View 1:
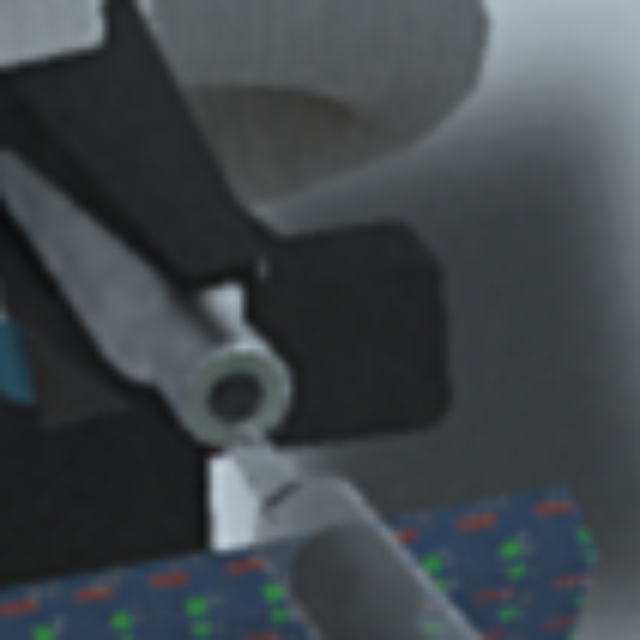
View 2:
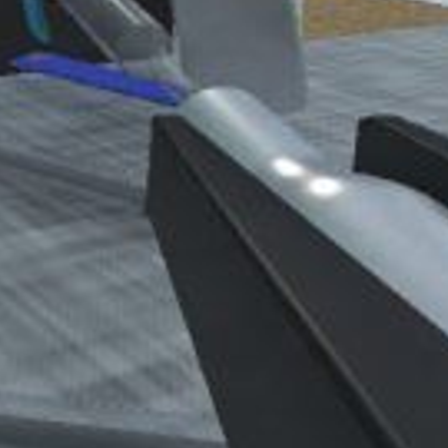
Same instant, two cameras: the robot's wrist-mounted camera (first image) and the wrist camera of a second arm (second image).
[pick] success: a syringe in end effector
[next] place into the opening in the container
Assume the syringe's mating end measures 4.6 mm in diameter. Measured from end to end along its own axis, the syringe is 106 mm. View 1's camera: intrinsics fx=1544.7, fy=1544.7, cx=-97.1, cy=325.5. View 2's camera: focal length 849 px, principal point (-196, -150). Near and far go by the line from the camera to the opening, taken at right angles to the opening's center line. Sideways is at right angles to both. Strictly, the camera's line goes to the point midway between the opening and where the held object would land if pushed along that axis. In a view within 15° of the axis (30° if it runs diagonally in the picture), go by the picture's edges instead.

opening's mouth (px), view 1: (235, 398)
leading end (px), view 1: (241, 438)
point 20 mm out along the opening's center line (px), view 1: (293, 471)
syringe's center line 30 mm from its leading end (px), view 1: (354, 588)
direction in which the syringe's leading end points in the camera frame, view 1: [-0.13, -0.37, 0.92]
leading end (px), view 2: (192, 99)
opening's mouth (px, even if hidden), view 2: (217, 137)
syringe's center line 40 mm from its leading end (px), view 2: (105, 12)
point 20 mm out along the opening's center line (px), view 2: (153, 72)
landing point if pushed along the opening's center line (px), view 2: (287, 193)
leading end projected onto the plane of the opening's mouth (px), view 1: (168, 342)

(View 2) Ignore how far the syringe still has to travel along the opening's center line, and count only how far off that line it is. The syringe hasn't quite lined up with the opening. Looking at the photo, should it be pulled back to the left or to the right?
It should be pulled back to the left.

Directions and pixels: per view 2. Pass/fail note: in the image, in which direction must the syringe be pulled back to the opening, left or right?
Left

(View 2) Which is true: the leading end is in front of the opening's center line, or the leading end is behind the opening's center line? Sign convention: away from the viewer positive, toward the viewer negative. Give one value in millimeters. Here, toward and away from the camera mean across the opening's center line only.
12.2

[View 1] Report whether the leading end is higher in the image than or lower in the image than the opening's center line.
higher
